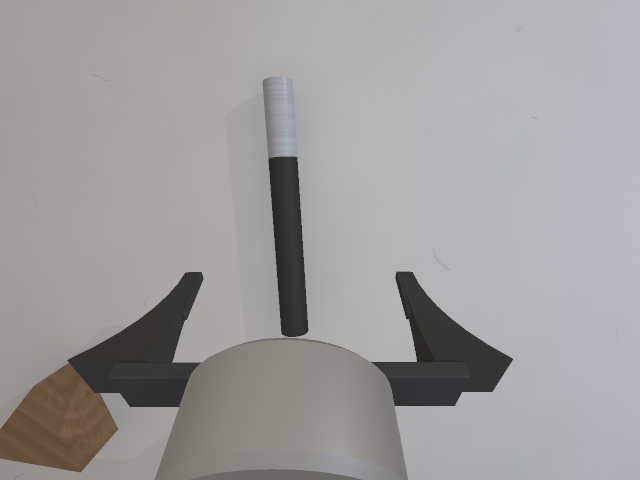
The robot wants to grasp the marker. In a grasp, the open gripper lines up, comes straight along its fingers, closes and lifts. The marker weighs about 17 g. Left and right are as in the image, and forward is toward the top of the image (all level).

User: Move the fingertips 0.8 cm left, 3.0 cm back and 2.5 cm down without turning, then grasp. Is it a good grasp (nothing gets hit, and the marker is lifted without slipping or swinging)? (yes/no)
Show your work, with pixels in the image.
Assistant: Open fingertips: [206, 313] and [369, 313]
Their height above the table: 0.8 cm
Way in: clear.
The fingers overlap it by 1.1 cm from their tips.
Width at the pads: 1.5 cm
Once gripped, the pads press on it head-on.
Weight: about 17 g
Center of mass: [286, 212]
The pads can hold that.
Answer: yes

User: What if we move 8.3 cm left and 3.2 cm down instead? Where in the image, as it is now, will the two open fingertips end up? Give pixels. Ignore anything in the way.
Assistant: [83, 262] and [244, 261]

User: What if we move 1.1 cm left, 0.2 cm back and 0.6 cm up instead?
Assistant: [175, 283] and [375, 282]

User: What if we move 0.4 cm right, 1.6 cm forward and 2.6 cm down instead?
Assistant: [224, 236] and [392, 236]
